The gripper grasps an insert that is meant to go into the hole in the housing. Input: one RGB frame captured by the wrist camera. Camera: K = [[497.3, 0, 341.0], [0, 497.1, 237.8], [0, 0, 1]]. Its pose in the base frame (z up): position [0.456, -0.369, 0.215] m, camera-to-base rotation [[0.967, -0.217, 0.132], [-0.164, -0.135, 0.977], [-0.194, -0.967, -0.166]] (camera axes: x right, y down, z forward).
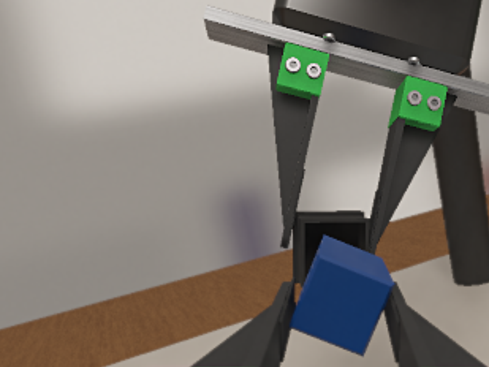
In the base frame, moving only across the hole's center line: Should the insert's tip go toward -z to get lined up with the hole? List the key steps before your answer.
Move to the right ≈ 1.5 mm, along [0.98, 0.00, -0.20]
Move toward the bottom of the picture ≈ -3.6 mm, along [-0.20, -0.02, -0.98]
z: 1.5 × -0.2 + -3.6 × -0.98 = 3.2 mm
So: no
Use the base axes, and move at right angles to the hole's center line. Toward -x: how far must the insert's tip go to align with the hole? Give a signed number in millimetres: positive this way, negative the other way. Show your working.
Move to the right ≈ 1.5 mm, along [0.98, 0.00, -0.20]
Move toward the bottom of the picture ≈ -3.6 mm, along [-0.20, -0.02, -0.98]
x: 1.5 × 0.98 + -3.6 × -0.2 = 2.2 mm
So: -2.2
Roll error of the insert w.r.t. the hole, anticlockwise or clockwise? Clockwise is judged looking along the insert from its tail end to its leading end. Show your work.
Across its leading end, its midline runs from (314,263) to (367,285)
Matched to the hole, that would run from (312,274) to (369,274)
So it's rolled about 22° clockwise
So: clockwise
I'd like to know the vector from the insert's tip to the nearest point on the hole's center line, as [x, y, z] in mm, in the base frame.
[2.2, 0.1, 3.3]
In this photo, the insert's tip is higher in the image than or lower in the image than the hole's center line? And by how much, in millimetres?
3.6 mm lower
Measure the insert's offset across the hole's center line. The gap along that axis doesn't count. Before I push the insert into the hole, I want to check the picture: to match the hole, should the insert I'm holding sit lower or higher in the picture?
higher
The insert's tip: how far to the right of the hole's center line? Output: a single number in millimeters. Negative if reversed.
-1.5
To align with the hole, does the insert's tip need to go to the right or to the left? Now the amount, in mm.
1.5 mm right
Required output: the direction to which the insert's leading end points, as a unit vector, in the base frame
[0.16, 0.99, -0.04]
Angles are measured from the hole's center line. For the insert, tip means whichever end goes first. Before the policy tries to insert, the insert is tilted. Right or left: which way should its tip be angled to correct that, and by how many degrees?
Left, 9 degrees
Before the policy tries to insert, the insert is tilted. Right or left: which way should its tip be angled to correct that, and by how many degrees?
Left, 9 degrees
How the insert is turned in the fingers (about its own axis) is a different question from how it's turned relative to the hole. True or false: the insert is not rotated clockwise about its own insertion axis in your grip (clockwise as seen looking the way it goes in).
False
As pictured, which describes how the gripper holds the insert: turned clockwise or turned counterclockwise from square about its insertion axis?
It's held turned clockwise from square.
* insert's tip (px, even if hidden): (341,274)
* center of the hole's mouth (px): (335,253)
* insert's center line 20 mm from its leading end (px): (341,288)
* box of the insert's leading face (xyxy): [304, 237, 378, 310]
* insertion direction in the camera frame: [-0.16, -0.11, 0.98]
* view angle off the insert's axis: 11°
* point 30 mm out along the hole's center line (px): (349,267)
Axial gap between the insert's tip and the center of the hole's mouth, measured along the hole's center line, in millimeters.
Unclear when looking along the axis: probably 13 to 32 mm. A side view would settle it.
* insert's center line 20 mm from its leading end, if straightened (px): (352,287)
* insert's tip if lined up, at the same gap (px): (345,263)
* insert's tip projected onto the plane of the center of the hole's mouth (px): (331,263)
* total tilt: 9°
